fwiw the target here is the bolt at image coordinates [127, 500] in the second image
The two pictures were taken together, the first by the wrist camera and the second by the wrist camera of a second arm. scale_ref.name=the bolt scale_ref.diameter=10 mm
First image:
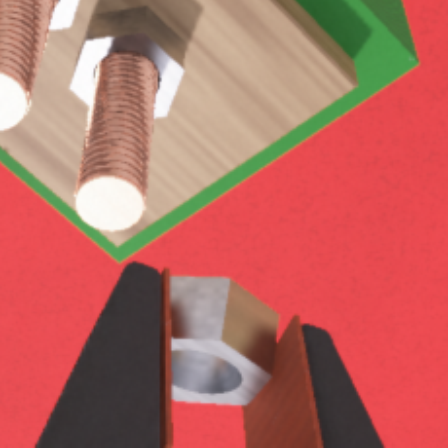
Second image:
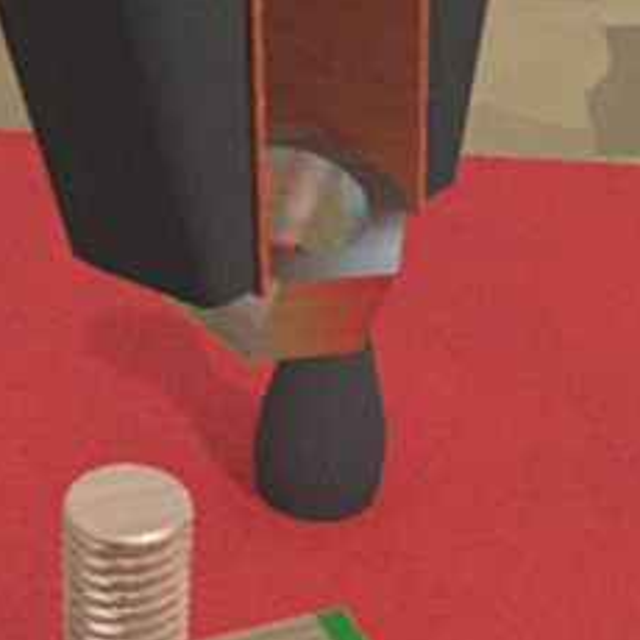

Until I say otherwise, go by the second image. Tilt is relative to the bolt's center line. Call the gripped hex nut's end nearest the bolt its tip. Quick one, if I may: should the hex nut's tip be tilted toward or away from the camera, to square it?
Toward

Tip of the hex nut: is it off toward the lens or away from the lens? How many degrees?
Away from the lens, 12°

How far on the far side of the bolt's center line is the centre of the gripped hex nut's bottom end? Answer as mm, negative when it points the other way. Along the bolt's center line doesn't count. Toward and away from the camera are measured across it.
11.1

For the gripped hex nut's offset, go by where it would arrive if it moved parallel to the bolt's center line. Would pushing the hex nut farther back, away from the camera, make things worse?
Yes

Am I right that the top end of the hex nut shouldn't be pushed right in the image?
Yes

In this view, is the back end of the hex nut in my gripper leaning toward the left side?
No
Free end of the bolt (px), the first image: (109, 204)
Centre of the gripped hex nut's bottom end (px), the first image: (207, 309)
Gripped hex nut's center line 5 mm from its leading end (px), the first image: (201, 345)
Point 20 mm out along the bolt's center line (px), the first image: (94, 314)
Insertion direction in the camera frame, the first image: [0.05, -0.48, 0.87]
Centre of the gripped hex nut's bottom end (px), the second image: (264, 281)
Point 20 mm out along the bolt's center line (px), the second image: (132, 269)
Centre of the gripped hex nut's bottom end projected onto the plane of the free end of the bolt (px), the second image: (254, 421)
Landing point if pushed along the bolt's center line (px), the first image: (209, 239)

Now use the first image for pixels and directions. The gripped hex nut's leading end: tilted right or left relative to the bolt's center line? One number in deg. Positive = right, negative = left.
7

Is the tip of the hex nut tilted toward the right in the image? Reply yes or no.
yes
